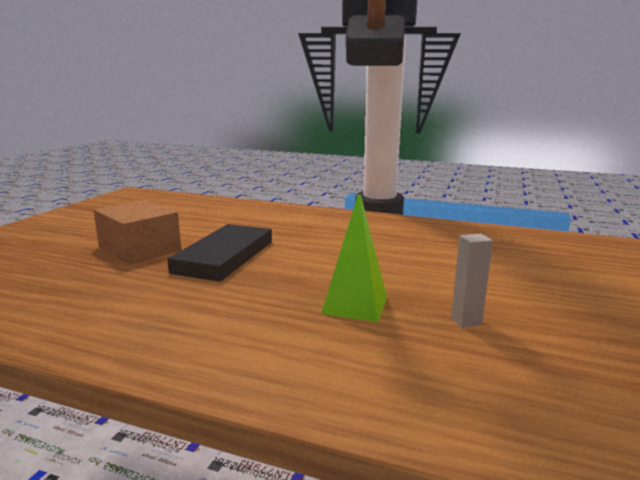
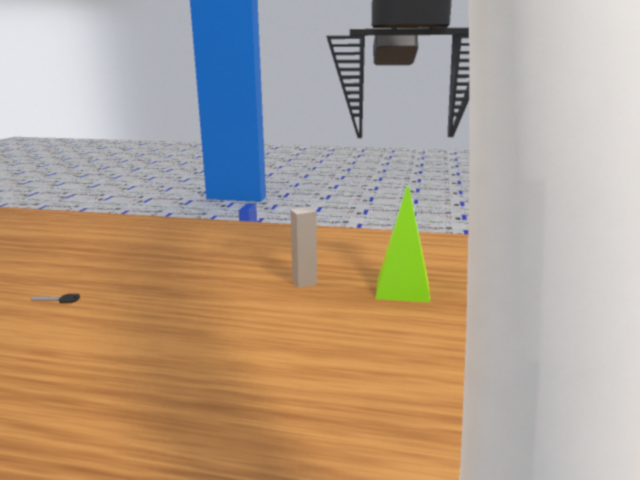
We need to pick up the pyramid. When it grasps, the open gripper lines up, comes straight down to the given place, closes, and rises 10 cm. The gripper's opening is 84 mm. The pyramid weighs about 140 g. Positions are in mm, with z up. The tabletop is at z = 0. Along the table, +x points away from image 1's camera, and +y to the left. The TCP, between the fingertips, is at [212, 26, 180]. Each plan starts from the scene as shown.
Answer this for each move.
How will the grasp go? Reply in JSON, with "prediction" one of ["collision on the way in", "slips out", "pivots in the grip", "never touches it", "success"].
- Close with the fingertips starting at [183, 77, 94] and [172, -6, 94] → {"prediction": "success"}
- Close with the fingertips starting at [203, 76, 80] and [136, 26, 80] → {"prediction": "slips out"}
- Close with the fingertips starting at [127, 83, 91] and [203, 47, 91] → {"prediction": "never touches it"}
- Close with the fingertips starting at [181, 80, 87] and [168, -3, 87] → {"prediction": "success"}
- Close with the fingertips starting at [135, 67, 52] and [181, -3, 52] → {"prediction": "slips out"}
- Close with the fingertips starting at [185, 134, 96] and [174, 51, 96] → {"prediction": "collision on the way in"}
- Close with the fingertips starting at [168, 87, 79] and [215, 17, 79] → {"prediction": "slips out"}
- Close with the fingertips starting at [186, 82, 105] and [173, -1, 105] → {"prediction": "success"}
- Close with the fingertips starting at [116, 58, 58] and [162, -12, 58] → {"prediction": "never touches it"}
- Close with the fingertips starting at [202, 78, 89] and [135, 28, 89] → {"prediction": "slips out"}
